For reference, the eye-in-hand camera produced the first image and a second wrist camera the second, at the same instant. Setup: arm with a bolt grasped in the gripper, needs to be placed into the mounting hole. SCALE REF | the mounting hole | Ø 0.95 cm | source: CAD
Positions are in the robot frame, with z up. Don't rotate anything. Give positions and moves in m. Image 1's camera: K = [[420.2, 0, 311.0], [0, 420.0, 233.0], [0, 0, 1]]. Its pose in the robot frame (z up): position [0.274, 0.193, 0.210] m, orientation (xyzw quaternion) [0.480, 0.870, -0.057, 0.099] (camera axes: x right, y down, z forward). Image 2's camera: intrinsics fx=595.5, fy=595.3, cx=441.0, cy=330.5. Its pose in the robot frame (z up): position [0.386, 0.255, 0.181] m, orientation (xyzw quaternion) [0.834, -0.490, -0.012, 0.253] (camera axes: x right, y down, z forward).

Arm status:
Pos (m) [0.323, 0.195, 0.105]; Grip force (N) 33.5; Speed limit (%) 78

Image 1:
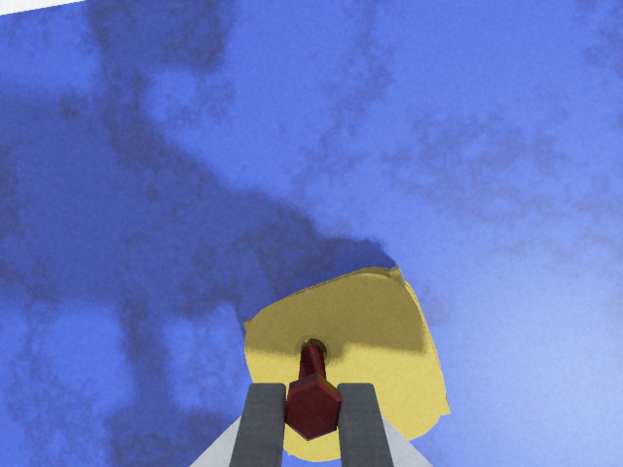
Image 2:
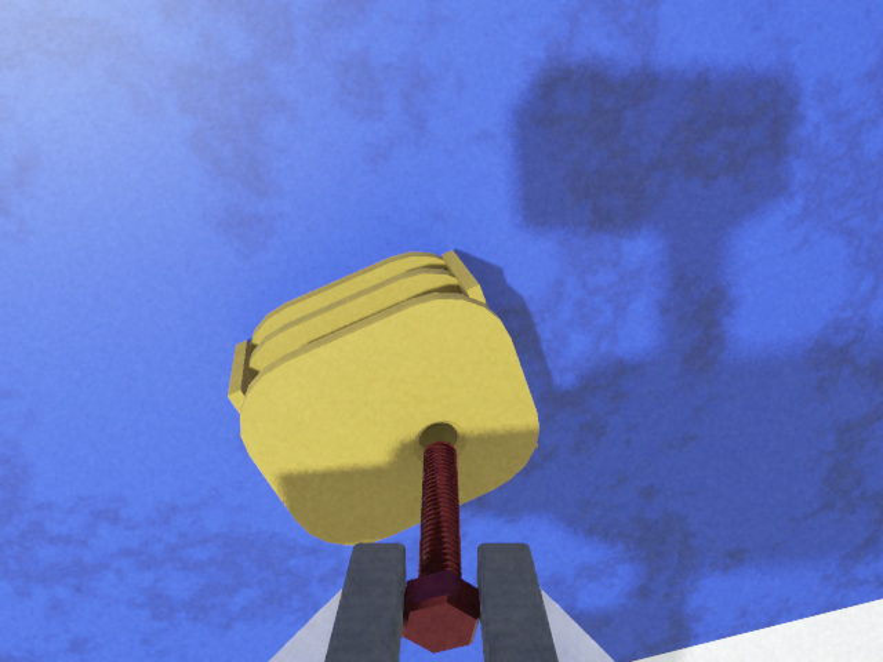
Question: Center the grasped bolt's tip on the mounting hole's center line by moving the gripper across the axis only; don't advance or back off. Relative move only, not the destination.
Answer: [0.001, 0.000, 0.000]
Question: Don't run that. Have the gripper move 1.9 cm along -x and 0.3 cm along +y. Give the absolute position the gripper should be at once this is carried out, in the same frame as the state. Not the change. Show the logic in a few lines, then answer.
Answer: Now at [0.323, 0.195, 0.105]
Move by [-0.019, 0.003, 0.000]
x: 0.323 - 0.019 = 0.304
y: 0.195 + 0.003 = 0.198
z: 0.105 + 0.000 = 0.105
Answer: [0.304, 0.198, 0.105]
